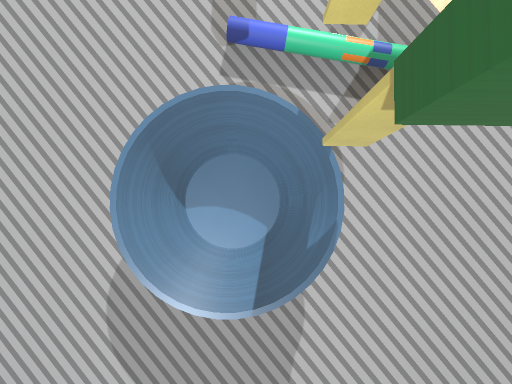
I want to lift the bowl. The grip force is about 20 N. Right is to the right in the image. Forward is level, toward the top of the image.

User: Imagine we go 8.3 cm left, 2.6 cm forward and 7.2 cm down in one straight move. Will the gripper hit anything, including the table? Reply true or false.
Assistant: true
